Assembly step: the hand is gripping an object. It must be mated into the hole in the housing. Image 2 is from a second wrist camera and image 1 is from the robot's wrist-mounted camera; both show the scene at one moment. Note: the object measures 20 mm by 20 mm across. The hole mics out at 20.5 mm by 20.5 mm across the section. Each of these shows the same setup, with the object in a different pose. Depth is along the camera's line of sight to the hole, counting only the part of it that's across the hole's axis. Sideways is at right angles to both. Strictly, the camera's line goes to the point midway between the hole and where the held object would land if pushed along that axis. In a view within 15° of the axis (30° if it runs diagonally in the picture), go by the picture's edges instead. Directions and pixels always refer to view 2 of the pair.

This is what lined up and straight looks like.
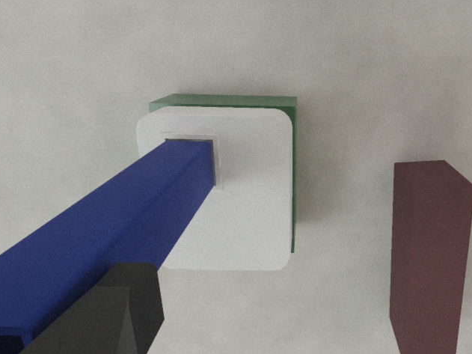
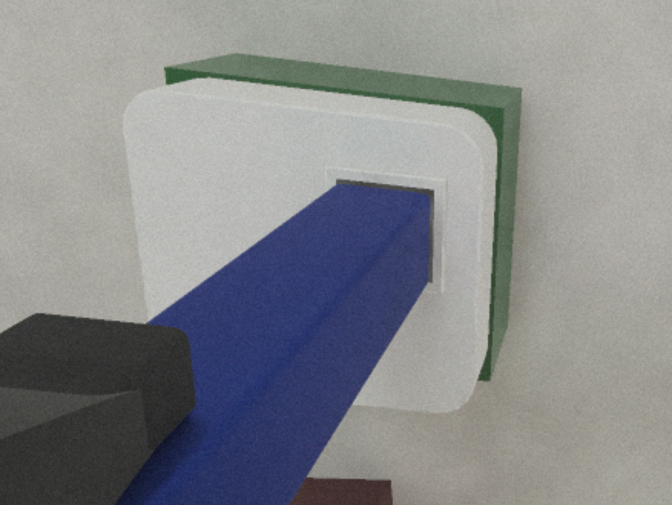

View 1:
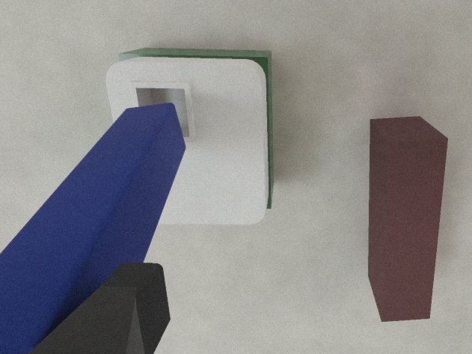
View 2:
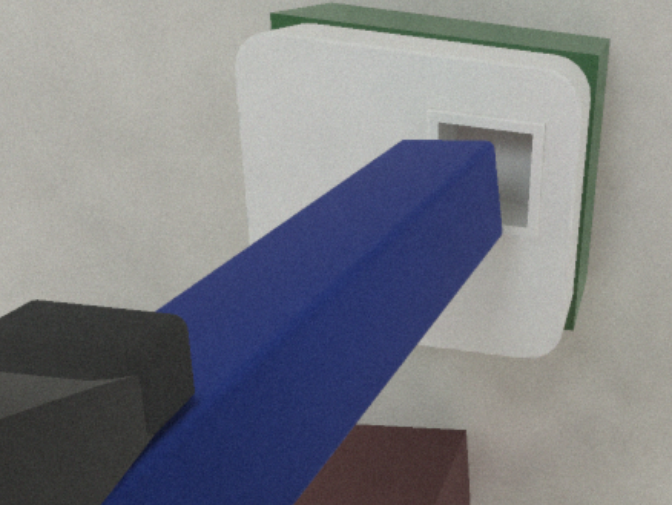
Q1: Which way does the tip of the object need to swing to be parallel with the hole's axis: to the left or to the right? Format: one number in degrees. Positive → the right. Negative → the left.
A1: -6
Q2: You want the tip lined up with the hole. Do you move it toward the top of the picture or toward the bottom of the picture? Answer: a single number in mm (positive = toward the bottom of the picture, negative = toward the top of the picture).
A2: 0.4
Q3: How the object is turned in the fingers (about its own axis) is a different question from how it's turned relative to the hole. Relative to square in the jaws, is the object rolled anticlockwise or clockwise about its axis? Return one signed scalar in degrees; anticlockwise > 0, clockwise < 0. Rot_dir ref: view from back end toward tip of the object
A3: 7
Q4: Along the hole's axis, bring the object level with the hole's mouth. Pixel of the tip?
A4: (465, 174)

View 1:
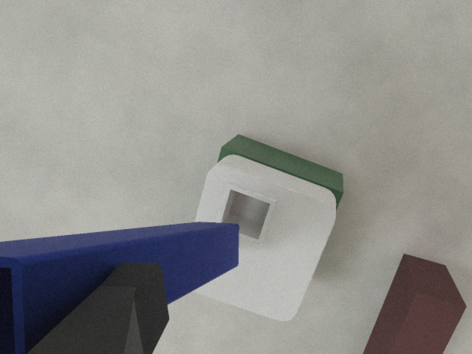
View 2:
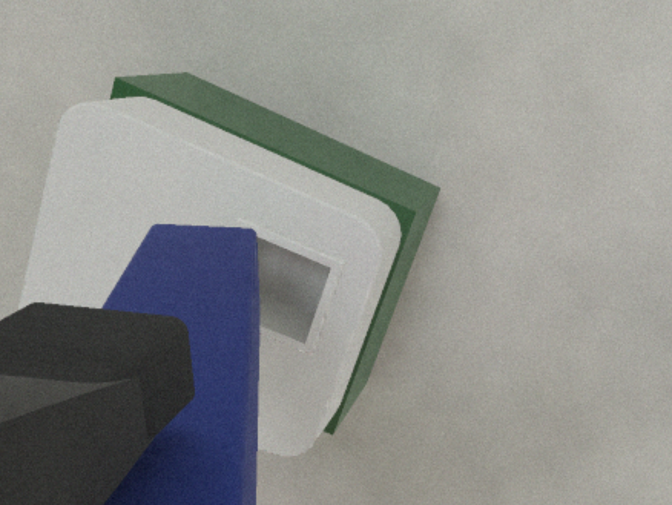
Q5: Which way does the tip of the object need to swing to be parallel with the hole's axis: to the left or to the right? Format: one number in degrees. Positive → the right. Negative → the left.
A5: 18
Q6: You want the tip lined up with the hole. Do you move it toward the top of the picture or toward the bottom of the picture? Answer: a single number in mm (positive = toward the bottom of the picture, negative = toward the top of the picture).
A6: 9.1
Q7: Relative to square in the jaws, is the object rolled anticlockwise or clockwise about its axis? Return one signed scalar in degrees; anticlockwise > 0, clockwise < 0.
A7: -1
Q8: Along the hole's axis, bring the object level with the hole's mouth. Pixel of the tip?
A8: (245, 250)

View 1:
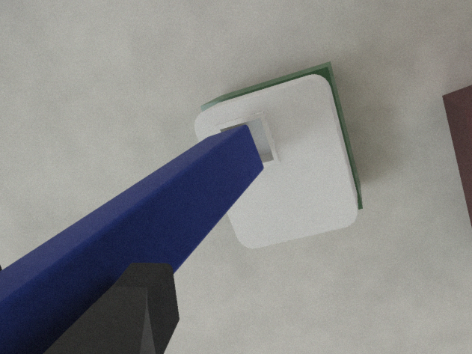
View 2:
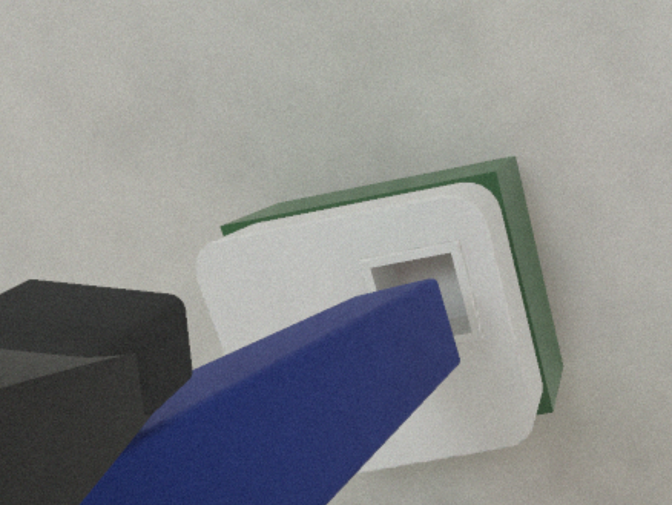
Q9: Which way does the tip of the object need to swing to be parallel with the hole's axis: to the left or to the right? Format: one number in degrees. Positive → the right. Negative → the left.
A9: -1
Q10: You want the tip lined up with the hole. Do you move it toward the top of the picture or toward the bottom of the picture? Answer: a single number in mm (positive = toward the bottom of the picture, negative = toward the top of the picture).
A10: -0.4
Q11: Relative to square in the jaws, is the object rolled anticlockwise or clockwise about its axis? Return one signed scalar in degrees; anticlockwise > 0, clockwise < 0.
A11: 20
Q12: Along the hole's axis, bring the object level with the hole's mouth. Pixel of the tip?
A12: (430, 302)

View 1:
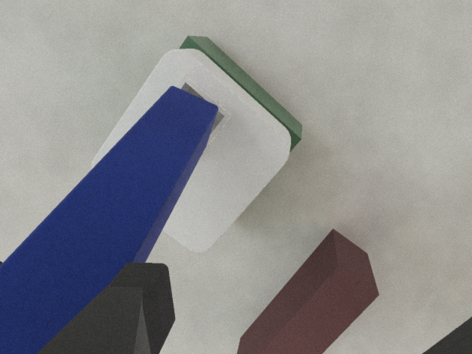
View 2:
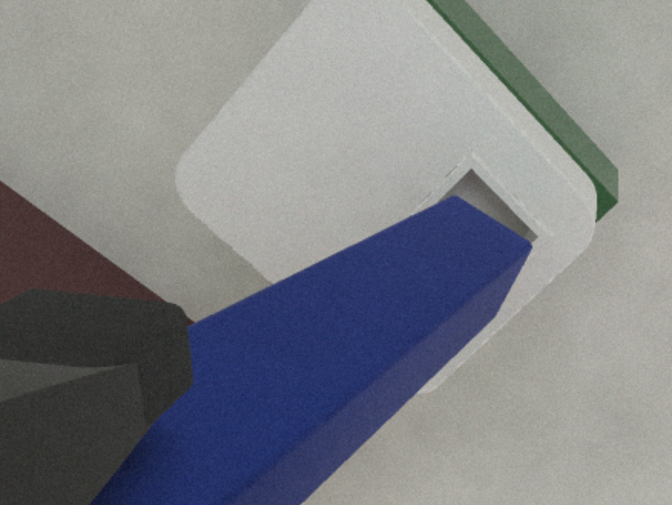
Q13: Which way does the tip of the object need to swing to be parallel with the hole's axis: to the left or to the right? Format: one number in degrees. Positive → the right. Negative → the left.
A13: -10
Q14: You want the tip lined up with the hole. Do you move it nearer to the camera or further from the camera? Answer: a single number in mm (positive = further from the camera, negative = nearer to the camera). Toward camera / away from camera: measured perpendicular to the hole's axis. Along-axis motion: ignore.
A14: -1.0
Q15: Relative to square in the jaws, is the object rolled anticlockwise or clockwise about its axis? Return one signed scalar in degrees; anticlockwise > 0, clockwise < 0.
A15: -24
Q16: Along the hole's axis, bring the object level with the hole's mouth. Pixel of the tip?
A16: (480, 243)
